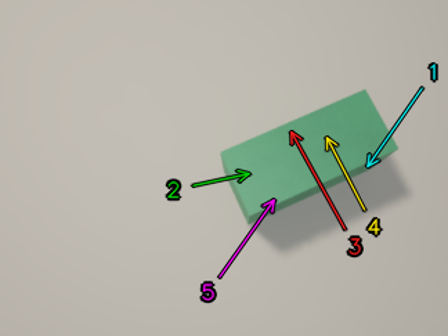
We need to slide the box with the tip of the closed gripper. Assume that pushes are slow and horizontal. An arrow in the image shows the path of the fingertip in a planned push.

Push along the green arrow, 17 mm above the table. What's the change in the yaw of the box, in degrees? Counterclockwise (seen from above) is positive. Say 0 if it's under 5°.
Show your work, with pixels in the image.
The push goes from [193, 185] to [249, 173].
In the image, it goes mostly right.
The center of mass is at [302, 161].
The push's line passes through the center of mass.
Pushing right, through the center of mass, slides it with almost no turn.
Answer: 0
